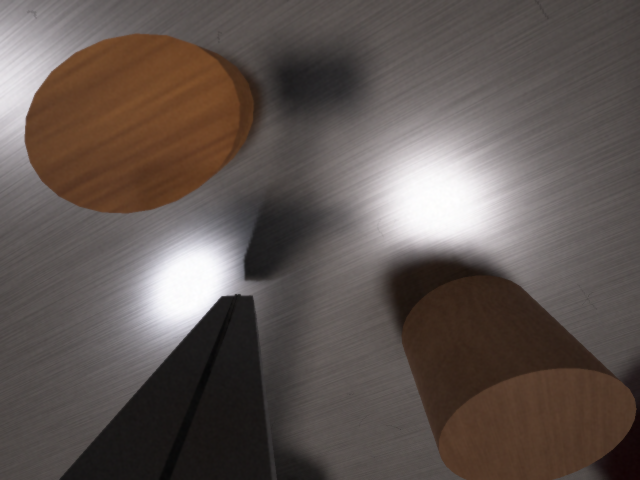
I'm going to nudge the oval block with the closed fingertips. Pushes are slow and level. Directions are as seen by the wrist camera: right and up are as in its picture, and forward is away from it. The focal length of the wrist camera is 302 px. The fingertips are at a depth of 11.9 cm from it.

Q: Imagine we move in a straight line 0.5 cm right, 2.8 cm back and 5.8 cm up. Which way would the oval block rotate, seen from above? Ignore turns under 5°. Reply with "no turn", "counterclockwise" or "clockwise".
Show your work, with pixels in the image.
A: The push goes from [239, 302] to [232, 127].
In the image, it goes mostly up.
The center of mass is at [149, 130].
The push's line passes right of the center of mass.
Pushing up, right of the center of mass, turns it counterclockwise.
Answer: counterclockwise

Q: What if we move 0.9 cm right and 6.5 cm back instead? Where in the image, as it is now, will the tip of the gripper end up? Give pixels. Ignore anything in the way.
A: [191, 378]

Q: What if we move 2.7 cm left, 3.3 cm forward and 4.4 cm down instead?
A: [204, 376]
